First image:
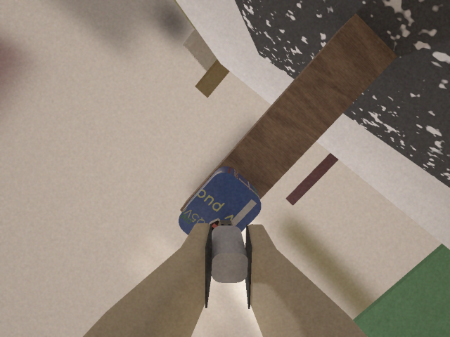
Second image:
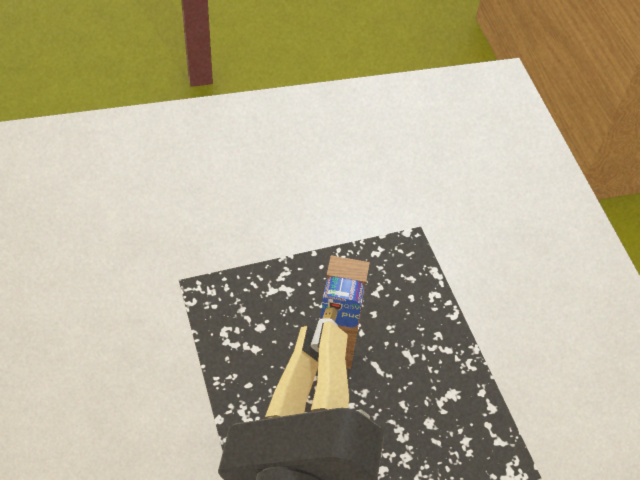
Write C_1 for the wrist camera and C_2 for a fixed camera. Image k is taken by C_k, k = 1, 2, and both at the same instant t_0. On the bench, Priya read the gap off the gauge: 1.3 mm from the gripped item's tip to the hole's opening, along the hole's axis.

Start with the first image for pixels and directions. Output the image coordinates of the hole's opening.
[217, 229]
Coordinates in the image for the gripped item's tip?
[225, 226]
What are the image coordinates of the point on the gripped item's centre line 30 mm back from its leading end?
[228, 259]
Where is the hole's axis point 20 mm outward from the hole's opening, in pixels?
[213, 248]
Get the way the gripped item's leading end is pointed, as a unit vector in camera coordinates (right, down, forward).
[-0.08, -0.21, 0.97]
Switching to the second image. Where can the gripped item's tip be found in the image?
[332, 310]
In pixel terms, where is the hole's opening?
[335, 306]
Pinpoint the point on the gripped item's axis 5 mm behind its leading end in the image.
[330, 315]
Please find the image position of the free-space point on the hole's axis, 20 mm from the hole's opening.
[331, 327]
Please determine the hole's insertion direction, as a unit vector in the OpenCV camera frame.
[0.18, -0.78, 0.60]
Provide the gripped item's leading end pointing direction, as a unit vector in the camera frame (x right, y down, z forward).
[0.28, -0.79, 0.55]
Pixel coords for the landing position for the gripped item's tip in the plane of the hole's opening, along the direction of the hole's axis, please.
[332, 308]
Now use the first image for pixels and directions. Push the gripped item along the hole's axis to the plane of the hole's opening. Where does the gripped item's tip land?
[225, 225]
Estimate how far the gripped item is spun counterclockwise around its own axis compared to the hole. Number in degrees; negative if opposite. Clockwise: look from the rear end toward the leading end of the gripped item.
38
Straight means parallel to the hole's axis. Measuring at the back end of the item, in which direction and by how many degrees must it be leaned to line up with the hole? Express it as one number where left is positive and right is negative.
+6°
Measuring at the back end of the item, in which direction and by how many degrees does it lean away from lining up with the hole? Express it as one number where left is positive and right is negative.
-6°
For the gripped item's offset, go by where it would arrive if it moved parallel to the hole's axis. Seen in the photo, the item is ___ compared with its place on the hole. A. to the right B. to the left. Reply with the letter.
A
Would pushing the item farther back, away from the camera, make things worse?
No
